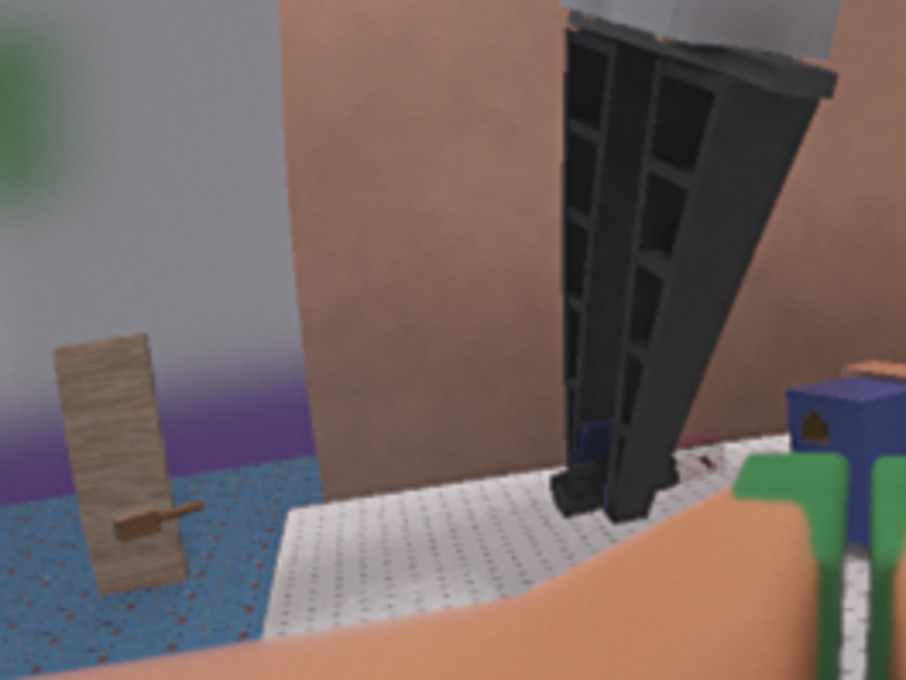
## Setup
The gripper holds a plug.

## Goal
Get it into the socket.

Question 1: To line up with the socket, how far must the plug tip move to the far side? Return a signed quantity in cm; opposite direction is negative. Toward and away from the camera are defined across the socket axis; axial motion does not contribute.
-0.59
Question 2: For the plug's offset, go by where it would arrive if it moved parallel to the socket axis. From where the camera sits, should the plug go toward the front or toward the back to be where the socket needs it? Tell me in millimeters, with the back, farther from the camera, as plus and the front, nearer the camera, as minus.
-5.9 mm
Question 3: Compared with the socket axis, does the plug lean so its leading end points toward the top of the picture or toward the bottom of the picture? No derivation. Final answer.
Up
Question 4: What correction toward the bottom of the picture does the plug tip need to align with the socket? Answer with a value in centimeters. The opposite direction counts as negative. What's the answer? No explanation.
0.13
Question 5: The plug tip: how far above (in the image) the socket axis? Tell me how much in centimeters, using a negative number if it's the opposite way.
0.13
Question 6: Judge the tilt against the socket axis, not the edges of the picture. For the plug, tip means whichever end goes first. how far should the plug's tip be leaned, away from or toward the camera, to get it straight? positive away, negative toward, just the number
+10°
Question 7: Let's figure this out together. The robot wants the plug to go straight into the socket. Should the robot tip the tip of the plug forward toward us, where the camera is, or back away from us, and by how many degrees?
Back away from us, 10 degrees.
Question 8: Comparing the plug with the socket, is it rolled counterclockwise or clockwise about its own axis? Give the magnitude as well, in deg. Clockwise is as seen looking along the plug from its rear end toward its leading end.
Can't tell exactly from this view: probably between 28° clockwise and 3° counterclockwise. I'd look again from closer, or from another side.
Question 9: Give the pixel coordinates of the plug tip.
(716, 449)
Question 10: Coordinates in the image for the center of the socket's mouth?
(814, 430)
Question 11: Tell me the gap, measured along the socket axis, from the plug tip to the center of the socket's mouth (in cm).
3.17 cm
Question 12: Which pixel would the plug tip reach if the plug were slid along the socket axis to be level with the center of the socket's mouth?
(801, 429)
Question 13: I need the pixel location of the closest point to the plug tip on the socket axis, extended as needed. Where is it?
(729, 451)
